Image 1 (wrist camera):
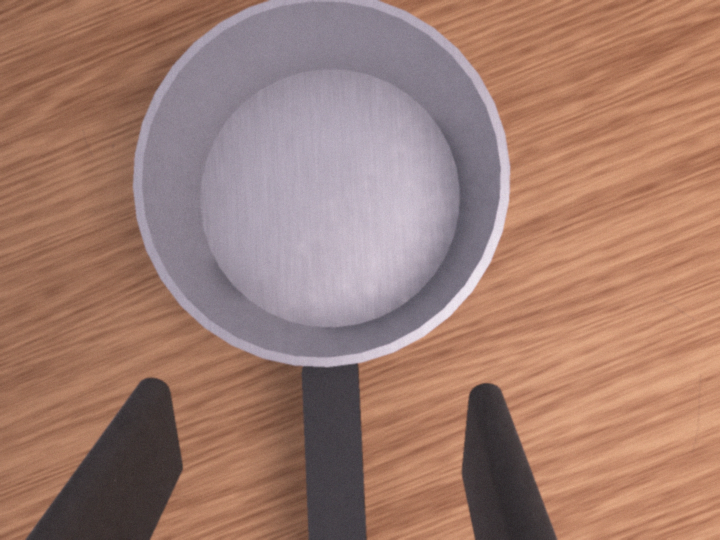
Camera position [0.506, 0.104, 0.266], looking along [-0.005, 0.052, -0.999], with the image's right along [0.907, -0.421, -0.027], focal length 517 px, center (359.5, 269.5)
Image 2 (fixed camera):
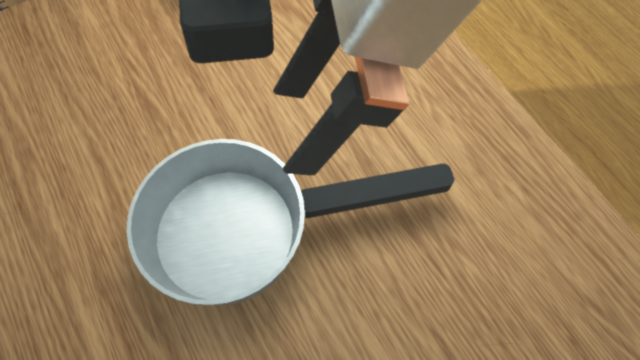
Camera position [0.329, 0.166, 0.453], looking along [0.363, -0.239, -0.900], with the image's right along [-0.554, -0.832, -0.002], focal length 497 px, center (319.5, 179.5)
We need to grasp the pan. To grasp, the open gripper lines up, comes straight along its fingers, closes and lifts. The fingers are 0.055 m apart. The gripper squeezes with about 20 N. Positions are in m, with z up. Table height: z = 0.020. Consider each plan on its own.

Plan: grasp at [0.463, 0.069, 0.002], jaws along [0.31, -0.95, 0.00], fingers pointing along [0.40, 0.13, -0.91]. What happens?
A finger hits the pan on the way in.

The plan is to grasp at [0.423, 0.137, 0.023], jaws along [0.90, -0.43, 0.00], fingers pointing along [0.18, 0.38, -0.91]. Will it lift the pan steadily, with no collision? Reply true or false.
false

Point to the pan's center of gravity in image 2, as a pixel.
[233, 225]
